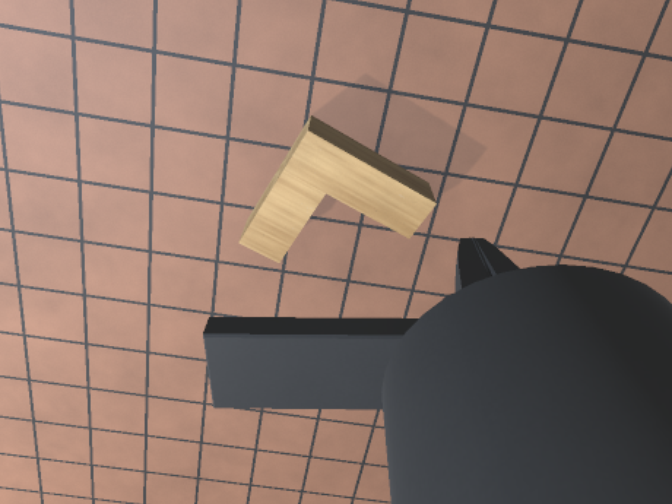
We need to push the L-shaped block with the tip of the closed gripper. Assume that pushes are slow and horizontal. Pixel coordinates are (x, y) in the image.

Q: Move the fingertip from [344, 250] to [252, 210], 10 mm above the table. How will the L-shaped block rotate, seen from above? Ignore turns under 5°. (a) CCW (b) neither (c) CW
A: c
